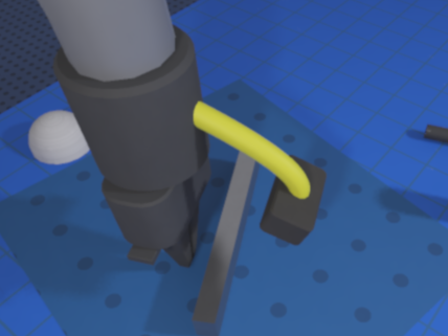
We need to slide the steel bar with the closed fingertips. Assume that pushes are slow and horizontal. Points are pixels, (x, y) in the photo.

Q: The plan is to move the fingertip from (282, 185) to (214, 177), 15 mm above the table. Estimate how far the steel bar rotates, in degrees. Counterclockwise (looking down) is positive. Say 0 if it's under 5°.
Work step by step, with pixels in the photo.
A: In the photo, it goes mostly left.
The center of mass is at (231, 231).
The push's line passes above the center of mass.
Pushing left, above the center of mass, turns it counterclockwise.
Answer: 24
